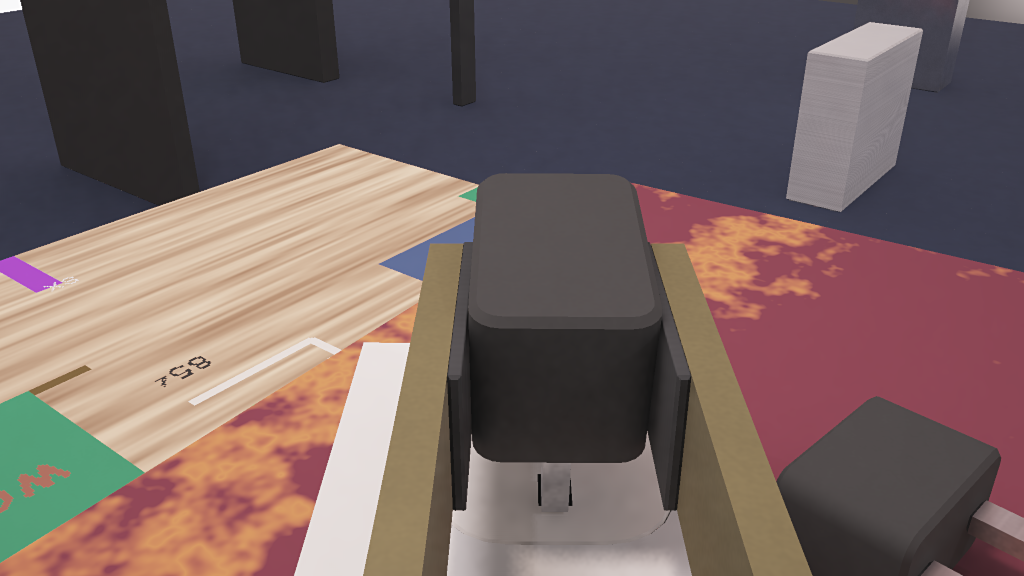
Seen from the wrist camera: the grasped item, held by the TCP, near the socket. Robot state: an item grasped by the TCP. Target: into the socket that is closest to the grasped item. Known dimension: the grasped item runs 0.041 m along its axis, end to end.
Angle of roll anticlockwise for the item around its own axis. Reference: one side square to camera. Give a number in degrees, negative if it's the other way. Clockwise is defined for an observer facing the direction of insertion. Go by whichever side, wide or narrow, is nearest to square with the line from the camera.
3.5
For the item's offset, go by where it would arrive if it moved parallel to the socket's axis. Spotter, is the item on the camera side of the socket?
Yes
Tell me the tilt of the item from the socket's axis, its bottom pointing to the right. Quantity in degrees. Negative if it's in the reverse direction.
-0.8
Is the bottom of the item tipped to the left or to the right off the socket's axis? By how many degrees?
left, 0.8 degrees
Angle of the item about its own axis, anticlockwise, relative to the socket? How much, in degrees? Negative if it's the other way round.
0.3
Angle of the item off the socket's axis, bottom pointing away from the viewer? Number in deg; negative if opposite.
7.7
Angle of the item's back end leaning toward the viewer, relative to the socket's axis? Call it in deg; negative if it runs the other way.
7.7
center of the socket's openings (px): [552, 445]
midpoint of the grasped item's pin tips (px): [551, 446]
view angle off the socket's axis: 52.2 degrees
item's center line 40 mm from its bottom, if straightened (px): [556, 222]
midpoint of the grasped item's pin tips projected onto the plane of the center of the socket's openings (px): [551, 456]
